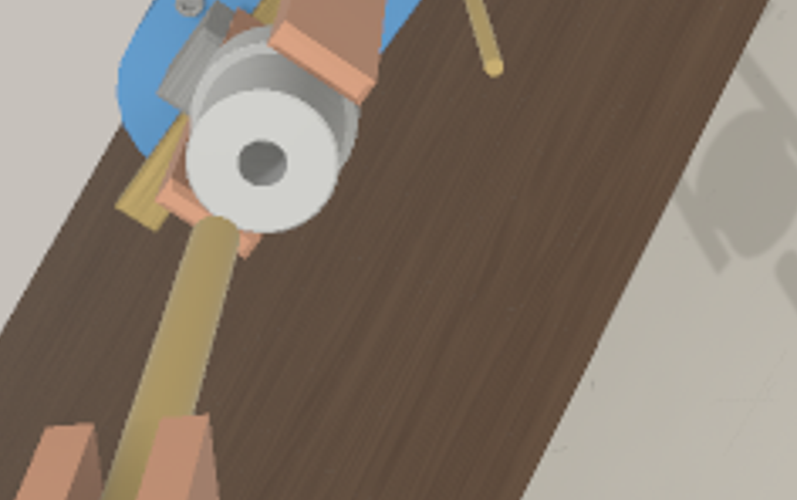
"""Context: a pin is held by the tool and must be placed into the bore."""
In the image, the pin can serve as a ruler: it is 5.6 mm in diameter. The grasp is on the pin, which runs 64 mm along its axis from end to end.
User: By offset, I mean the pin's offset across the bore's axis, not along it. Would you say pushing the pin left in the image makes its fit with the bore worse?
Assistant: Yes
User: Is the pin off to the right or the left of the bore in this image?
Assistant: The left
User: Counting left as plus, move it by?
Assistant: -3 mm
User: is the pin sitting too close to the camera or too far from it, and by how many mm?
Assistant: too far from the camera, 2 mm
